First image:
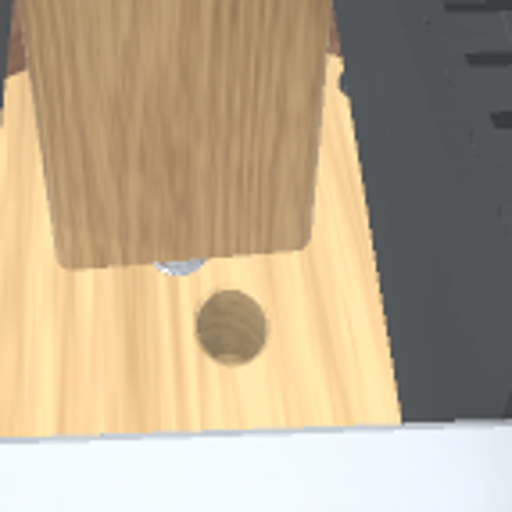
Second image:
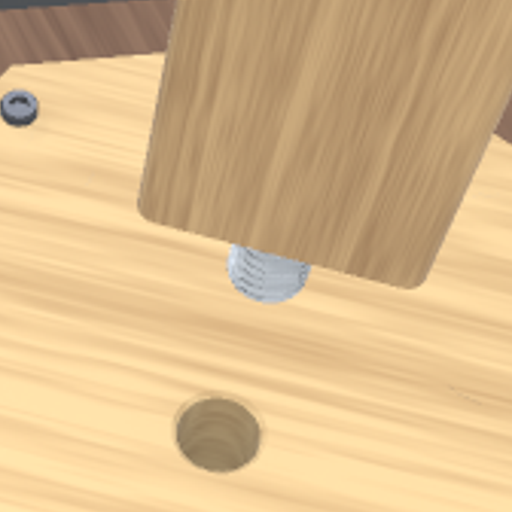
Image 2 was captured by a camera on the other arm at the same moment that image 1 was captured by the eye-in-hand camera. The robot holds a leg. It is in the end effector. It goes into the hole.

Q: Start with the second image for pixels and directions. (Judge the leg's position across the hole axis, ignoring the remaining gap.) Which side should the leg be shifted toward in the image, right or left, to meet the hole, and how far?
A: Left, 1 mm
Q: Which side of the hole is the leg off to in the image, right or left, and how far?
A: Right, 1 mm
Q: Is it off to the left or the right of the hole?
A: right
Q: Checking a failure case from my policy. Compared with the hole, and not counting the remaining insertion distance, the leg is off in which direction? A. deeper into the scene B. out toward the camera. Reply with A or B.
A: A
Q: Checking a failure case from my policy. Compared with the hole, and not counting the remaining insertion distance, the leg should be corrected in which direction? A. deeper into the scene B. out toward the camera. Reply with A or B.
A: B
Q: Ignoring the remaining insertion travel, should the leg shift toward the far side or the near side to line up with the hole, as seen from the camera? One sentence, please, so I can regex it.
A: It should shift toward the near side.
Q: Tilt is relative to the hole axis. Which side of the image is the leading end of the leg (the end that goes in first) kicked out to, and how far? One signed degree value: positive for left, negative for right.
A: 2°
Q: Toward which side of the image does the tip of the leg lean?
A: Left
